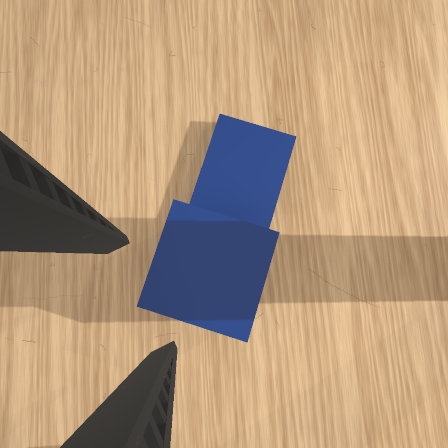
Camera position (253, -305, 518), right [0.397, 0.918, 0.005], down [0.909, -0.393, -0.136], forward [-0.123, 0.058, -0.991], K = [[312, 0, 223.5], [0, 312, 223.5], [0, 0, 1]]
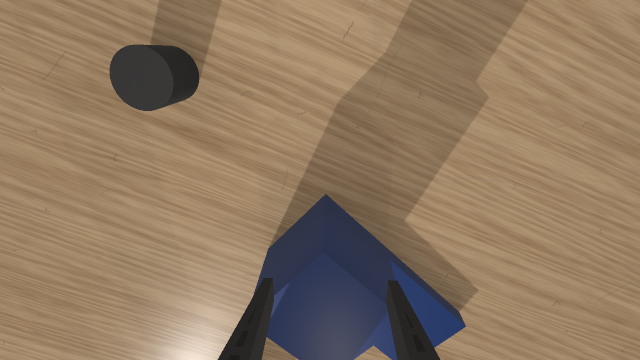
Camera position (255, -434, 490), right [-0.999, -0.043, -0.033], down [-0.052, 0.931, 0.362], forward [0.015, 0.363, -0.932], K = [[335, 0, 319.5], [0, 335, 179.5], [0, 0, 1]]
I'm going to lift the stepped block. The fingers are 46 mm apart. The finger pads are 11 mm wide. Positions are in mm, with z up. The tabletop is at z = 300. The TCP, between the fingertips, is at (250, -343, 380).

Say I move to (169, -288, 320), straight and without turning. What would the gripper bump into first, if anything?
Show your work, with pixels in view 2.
Path of the gripper's tip: (329, 290) to (455, 305)
Height above the table: 80 mm to 20 mm
After 31 mm, a finger hits the stepped block at (318, 286).
Answer: The stepped block

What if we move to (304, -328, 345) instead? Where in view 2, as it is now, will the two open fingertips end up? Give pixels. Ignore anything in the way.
(182, 262) and (270, 263)

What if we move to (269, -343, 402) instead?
(207, 328) and (340, 331)

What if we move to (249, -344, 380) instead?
(277, 288) and (391, 290)
